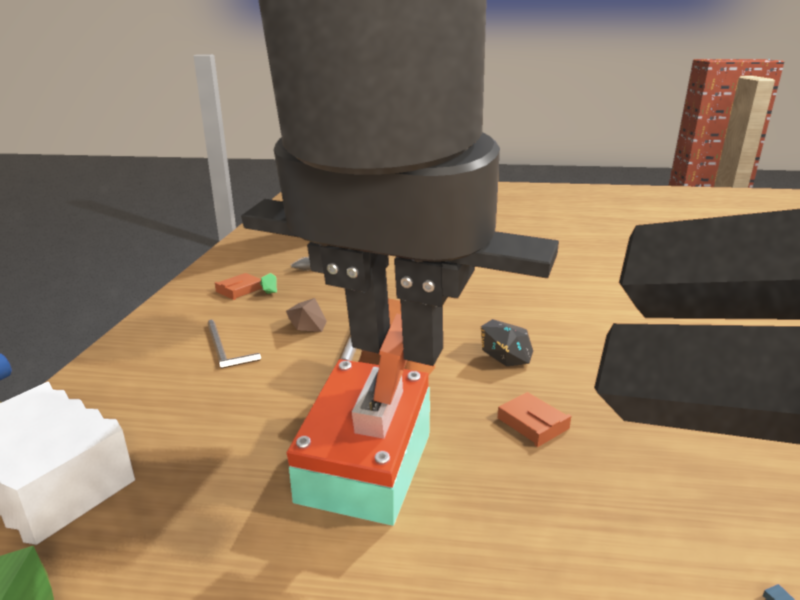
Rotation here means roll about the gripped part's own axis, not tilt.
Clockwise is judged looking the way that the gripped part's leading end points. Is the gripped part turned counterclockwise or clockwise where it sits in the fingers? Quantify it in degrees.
counterclockwise, 8.3°
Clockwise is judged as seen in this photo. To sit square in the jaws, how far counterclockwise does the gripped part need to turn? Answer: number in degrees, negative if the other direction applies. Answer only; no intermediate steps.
-8.3
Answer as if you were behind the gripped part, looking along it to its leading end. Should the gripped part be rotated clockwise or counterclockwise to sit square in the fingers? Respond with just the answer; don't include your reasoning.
clockwise
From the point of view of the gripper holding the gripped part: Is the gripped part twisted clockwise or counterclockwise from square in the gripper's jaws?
counterclockwise
